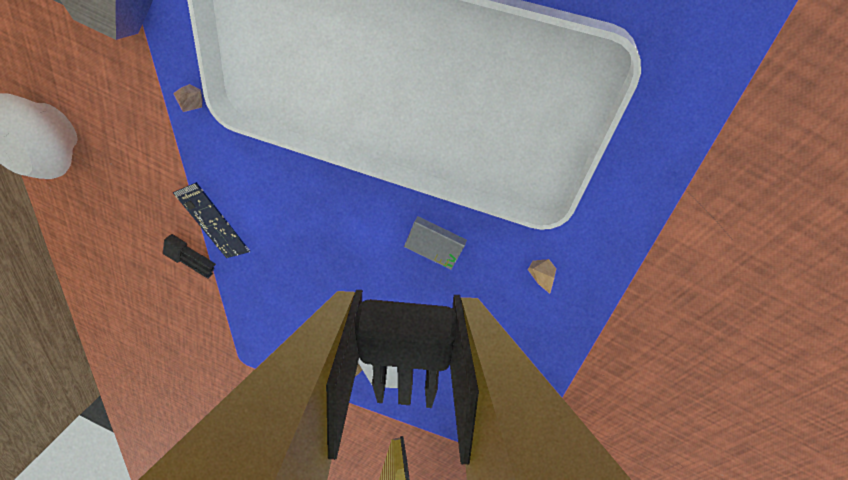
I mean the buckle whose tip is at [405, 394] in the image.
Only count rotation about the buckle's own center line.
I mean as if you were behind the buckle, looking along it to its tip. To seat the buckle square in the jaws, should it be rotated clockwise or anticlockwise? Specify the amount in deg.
anticlockwise, 4 deg
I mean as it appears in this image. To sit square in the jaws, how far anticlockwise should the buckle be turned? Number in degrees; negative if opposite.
4
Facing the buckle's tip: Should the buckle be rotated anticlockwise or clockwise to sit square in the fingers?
clockwise
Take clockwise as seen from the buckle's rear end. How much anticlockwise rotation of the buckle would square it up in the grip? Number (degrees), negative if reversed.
4
